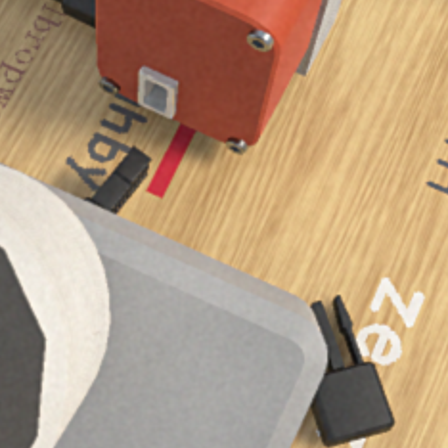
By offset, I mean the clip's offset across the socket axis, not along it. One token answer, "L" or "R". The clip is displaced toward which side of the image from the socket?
R

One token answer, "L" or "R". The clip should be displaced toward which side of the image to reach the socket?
L

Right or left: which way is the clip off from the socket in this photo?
It's off to the right.

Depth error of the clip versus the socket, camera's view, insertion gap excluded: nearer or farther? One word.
farther

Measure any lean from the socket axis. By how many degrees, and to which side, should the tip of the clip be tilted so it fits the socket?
9° to the left

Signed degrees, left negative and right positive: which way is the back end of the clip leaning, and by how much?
-9°
